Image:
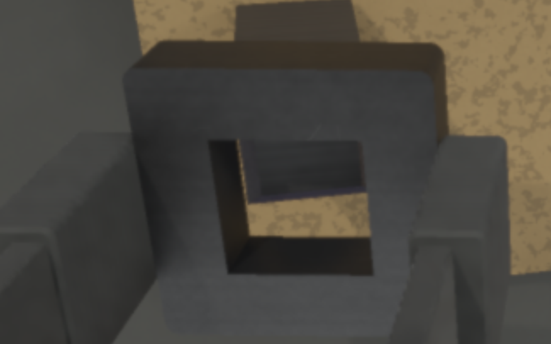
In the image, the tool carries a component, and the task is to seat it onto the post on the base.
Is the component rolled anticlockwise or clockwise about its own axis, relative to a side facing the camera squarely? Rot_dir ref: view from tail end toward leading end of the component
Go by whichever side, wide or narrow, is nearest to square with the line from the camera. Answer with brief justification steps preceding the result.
Across its leading end, its midline runs from x=173, y=172 to x=451, y=174
Square to the camera, that would run from x=182, y=106 to x=436, y=237
So it's rolled about 31° anticlockwise
Final answer: Anticlockwise
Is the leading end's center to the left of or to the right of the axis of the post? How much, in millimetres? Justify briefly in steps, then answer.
Leading end at x=312, y=173, post at x=307, y=146
Gap along the axis ≈ 5.7 mm
Pushed straight on, it lands at x=311, y=155
Its miss has a component of 3.0 px to the right
Scale that way ≈ 8.03 px/mm
Offset = 3.0 / 8.03 = 0.4 mm
Final answer: 0.4 mm right
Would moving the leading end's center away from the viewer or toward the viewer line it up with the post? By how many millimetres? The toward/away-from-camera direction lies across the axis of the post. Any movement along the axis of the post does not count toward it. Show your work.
Leading end at x=312, y=173, post at x=307, y=146
Gap along the axis ≈ 5.7 mm
Pushed straight on, it lands at x=311, y=155
Its miss has a component of 9.5 px away from the viewer
Scale that way ≈ 7.17 px/mm
Offset = 9.5 / 7.17 = 1.3 mm
Final answer: 1.3 mm toward
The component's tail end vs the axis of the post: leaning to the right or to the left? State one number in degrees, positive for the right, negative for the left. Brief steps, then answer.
Leading end at x=312, y=173
10 mm back along its center line: x=293, y=208
If it were straight, that would be at x=315, y=208
The difference has a component of 22.1 px to the left
At about 8.79 px/mm, that's 22.1 / 8.79 = 2.5 mm
Its tail end leans asin(2.5 / 10) = 14° that way, so its leading end points to the right
Final answer: -14
